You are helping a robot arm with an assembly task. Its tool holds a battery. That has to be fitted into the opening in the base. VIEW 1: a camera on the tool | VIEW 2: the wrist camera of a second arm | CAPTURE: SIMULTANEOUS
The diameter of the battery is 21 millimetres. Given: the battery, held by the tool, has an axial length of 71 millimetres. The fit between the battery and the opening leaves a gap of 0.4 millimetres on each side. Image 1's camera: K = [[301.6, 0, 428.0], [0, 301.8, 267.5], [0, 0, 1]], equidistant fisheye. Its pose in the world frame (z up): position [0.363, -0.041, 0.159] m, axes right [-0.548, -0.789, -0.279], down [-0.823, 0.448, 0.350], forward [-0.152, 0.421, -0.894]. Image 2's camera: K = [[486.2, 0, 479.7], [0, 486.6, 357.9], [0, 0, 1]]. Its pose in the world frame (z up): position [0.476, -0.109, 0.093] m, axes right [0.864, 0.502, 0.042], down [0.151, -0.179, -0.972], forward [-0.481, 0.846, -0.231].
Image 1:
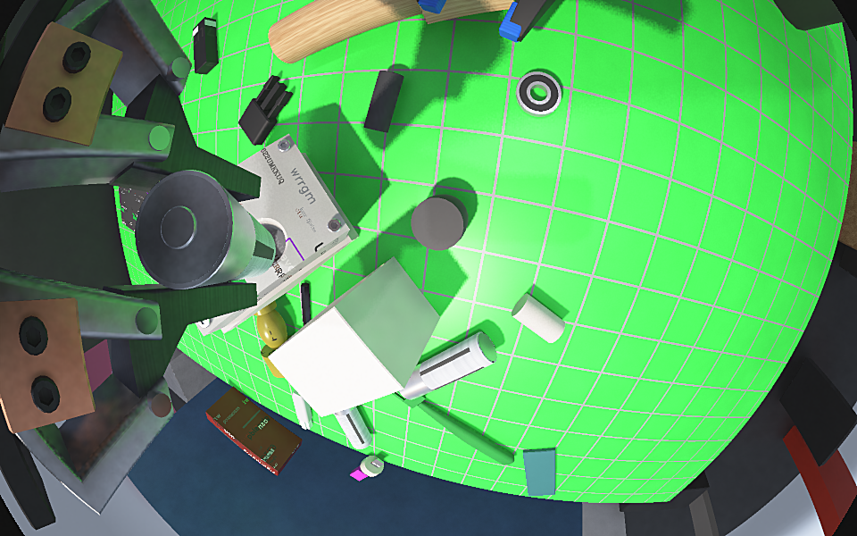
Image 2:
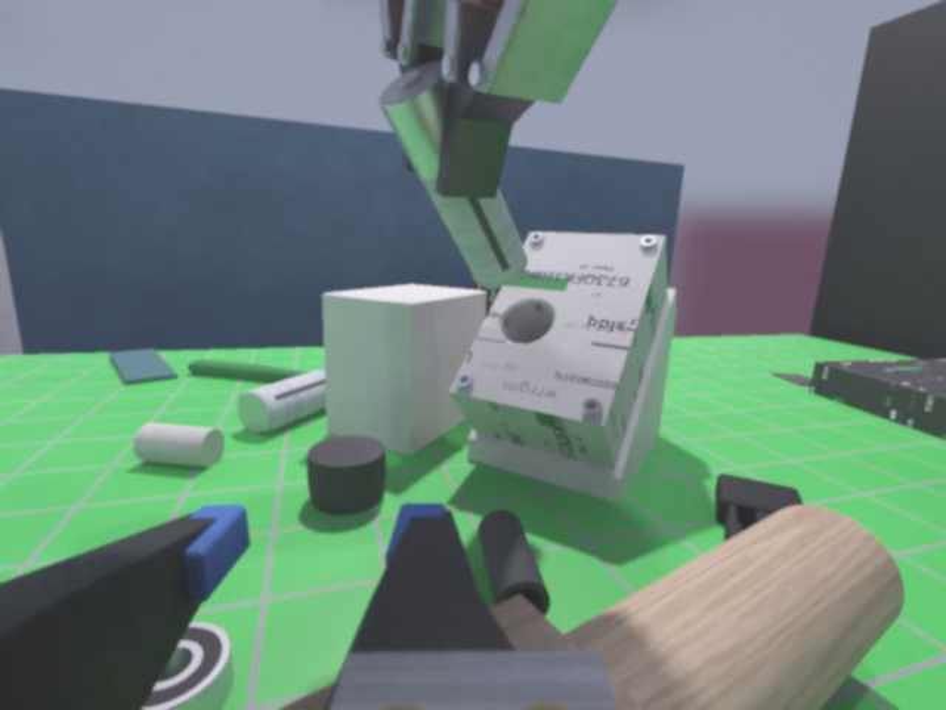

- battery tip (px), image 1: (250, 250)
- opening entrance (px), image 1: (263, 242)
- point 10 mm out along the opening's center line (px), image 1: (259, 239)
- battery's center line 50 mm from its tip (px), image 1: (212, 238)
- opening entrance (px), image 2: (526, 320)
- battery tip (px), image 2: (501, 268)
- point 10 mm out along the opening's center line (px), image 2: (520, 304)
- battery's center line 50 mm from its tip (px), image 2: (443, 148)
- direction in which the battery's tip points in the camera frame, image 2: [0.38, 0.58, 0.72]
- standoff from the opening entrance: 25 mm
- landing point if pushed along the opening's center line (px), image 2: (518, 312)
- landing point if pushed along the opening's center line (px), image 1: (263, 256)
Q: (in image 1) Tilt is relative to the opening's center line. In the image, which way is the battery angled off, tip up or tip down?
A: Tip up
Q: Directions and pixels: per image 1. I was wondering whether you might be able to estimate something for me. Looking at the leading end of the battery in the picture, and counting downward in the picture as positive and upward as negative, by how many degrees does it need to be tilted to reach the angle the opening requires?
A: +3°
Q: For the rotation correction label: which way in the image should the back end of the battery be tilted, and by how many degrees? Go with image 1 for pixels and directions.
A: Left, 3°
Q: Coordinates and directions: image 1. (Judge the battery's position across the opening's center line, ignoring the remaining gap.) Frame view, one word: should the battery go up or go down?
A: up
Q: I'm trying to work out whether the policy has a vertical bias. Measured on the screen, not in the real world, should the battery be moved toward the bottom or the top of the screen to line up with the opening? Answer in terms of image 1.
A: Top
